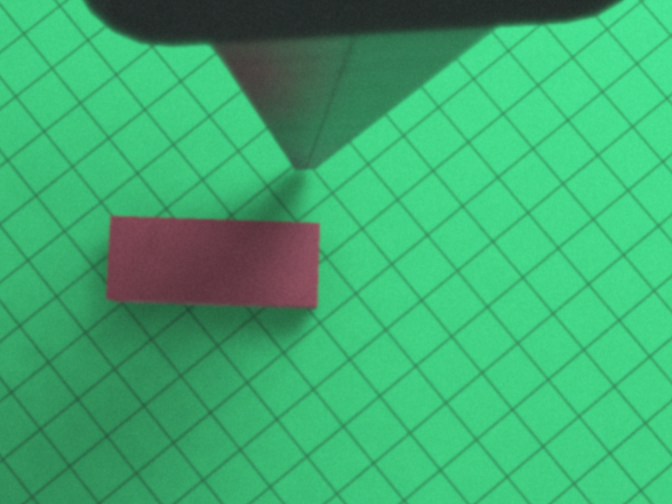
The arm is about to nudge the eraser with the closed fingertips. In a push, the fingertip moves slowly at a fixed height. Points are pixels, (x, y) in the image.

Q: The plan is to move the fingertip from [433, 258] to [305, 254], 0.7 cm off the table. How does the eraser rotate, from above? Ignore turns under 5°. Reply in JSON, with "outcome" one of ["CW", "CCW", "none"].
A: {"outcome": "none"}
